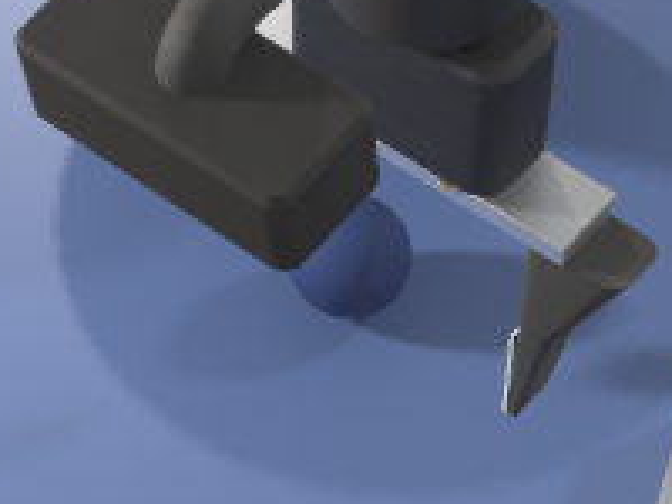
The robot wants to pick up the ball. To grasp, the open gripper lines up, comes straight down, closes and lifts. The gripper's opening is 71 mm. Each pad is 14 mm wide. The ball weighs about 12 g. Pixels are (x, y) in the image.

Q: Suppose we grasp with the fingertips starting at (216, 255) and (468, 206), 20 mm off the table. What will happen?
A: It's held firmly, and lifts cleanly.
